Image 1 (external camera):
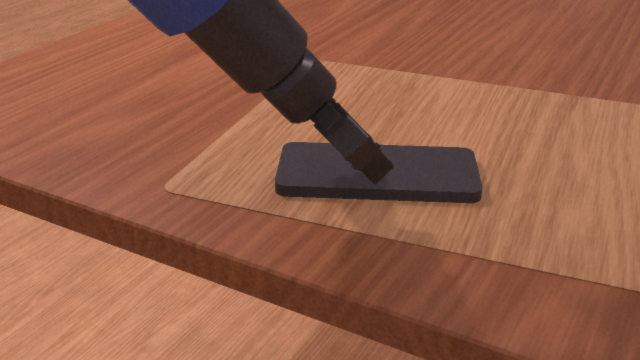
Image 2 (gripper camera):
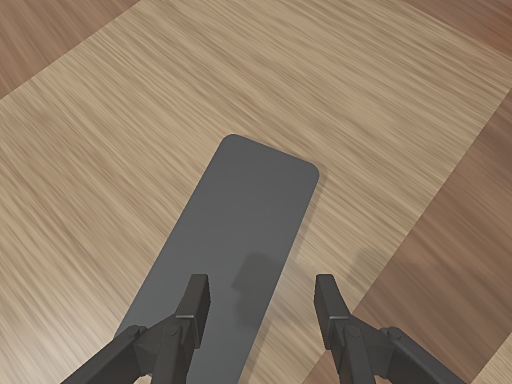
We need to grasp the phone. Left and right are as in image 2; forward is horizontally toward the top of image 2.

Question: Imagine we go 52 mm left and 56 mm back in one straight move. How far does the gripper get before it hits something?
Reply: All the way
